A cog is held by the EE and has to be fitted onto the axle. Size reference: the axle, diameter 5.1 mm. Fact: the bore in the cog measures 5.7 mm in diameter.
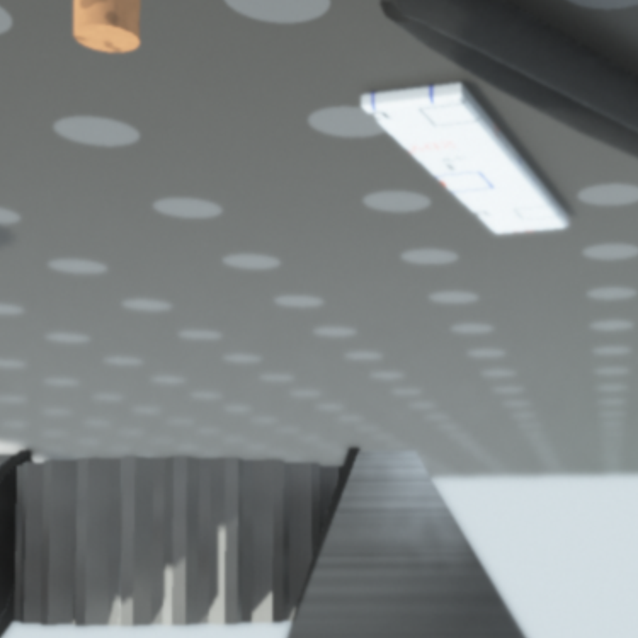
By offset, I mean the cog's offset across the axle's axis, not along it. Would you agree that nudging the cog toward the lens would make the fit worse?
No
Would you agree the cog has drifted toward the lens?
No
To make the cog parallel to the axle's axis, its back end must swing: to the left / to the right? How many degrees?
0.0°
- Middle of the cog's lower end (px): x=192, y=470
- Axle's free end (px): x=106, y=38
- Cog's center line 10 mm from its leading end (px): x=191, y=572
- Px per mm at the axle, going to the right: 13.1
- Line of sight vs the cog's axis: 85.5°
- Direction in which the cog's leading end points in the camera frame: [-0.01, -1.00, 0.07]
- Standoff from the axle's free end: 33.4 mm
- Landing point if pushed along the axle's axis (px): x=195, y=137
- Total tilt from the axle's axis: 0.0°
